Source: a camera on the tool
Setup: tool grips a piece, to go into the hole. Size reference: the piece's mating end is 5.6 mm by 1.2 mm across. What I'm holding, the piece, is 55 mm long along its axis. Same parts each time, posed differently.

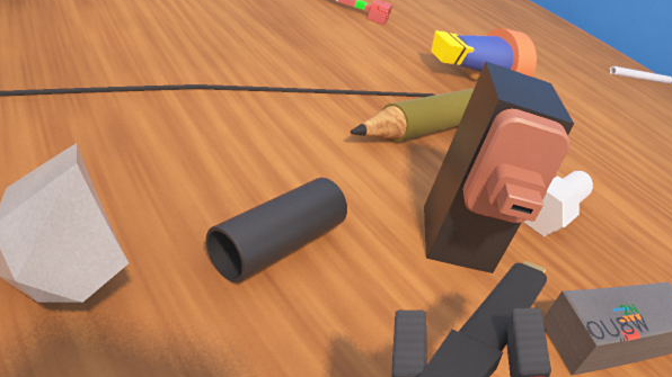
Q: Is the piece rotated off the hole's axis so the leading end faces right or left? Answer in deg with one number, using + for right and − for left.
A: 22.2

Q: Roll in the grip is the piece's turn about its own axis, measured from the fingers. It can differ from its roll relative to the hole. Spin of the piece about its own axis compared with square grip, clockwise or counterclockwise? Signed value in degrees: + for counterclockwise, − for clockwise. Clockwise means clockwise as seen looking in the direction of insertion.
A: -13.8

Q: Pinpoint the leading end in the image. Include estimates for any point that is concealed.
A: (534, 266)

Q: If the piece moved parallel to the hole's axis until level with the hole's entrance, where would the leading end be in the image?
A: (523, 223)

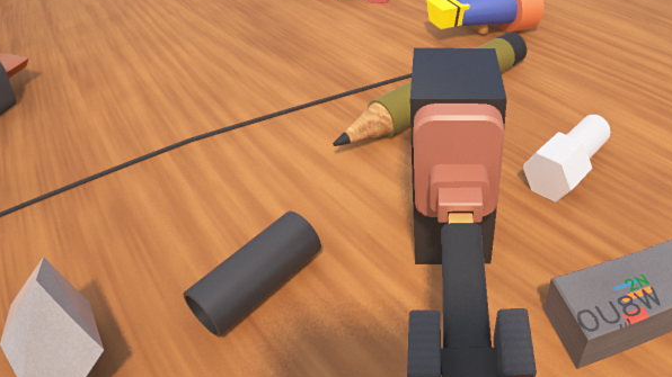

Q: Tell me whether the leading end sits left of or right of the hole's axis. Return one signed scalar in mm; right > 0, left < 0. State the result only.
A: 0

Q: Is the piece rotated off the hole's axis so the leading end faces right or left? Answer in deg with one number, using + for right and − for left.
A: 0.0

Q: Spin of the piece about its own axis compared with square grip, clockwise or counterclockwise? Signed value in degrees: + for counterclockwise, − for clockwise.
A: 0.0

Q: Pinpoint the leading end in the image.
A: (460, 215)

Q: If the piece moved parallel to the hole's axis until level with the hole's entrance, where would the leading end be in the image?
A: (460, 214)

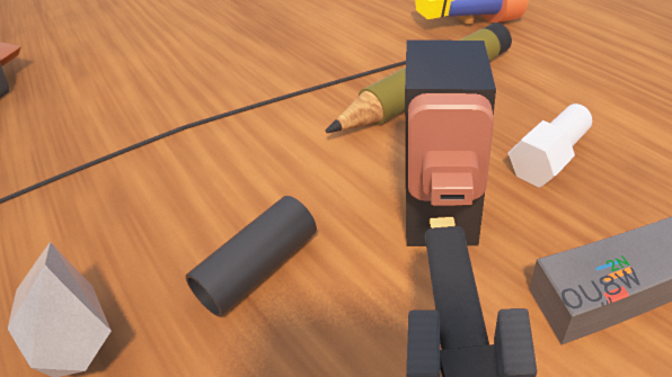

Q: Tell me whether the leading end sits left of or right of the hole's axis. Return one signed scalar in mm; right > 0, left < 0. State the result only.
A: -3

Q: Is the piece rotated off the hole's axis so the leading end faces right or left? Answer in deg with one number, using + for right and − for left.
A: -4.9

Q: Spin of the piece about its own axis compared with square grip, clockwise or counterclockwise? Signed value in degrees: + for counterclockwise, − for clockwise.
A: 0.2

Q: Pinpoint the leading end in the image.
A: (441, 219)

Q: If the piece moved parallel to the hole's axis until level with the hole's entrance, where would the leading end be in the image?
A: (440, 193)
